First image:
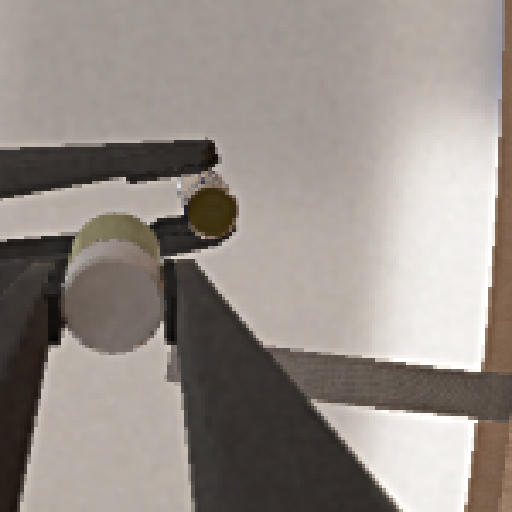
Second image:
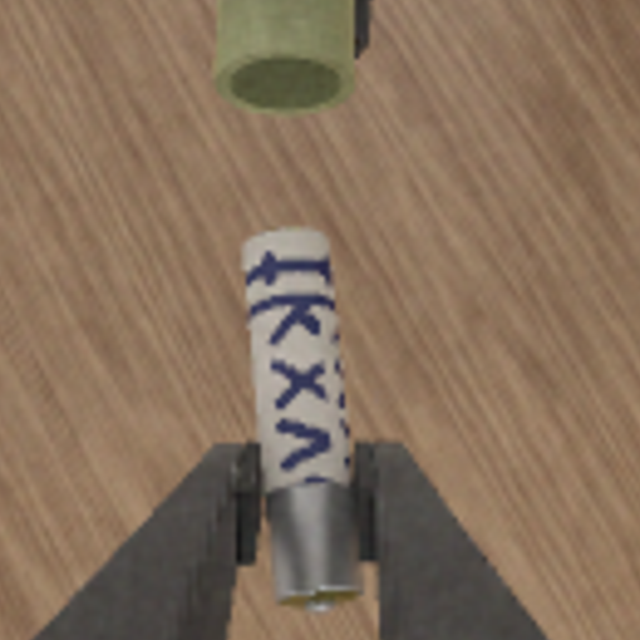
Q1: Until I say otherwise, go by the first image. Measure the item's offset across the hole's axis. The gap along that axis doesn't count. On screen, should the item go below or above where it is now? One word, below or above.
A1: below

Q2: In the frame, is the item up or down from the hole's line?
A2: It's up from the line in the frame.

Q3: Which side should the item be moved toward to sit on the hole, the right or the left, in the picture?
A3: left

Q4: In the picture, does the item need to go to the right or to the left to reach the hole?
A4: It needs to go to the left.

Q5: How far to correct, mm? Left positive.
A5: 18 mm

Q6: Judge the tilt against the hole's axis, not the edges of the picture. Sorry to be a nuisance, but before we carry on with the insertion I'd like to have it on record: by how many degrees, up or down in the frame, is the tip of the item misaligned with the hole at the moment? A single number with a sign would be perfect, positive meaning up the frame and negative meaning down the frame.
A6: +5°

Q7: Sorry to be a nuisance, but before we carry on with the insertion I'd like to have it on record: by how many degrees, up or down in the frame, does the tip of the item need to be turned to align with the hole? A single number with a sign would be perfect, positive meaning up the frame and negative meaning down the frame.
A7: -5°
